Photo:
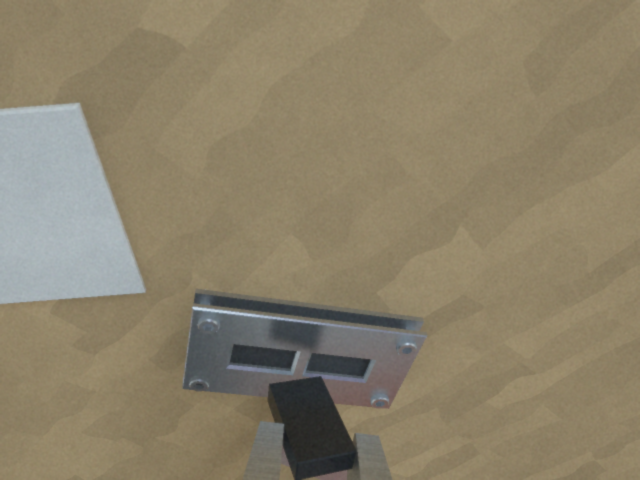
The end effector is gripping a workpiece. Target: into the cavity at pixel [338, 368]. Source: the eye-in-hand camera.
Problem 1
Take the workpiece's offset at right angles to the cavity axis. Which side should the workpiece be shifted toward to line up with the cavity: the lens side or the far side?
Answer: the far side
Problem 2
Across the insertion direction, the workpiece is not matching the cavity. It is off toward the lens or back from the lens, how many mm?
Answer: Toward the lens, 4 mm.
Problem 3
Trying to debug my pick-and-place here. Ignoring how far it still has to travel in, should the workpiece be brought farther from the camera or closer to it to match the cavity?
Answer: Farther
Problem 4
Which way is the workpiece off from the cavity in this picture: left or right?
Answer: left
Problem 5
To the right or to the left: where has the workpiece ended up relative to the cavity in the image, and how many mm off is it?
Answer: To the left, 15 mm
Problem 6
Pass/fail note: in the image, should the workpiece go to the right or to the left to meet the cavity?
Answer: To the right
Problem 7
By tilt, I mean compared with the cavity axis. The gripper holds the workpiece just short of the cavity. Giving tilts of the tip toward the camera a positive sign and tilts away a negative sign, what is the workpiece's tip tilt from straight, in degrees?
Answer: -8°
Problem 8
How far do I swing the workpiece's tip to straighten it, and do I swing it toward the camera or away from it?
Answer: 8°, toward the camera
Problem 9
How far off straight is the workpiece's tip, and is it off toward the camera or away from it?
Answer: 8°, away from the camera
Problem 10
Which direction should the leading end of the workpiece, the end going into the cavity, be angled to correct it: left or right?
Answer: right
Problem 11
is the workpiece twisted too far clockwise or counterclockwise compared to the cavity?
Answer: counterclockwise
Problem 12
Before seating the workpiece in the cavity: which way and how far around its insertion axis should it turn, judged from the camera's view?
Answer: clockwise 5°
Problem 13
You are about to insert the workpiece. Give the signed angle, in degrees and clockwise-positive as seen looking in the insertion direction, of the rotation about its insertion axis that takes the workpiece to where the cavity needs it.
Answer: +5°
